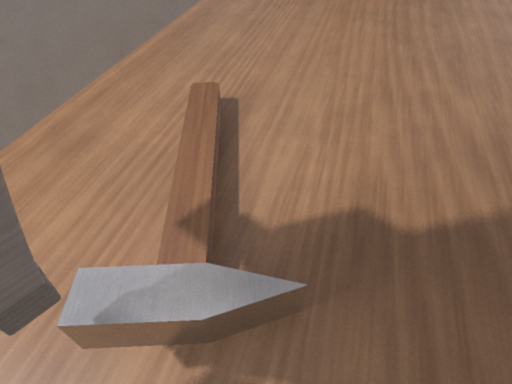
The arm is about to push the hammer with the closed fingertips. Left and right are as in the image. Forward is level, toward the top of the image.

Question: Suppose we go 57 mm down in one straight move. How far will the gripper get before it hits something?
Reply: About 32 mm
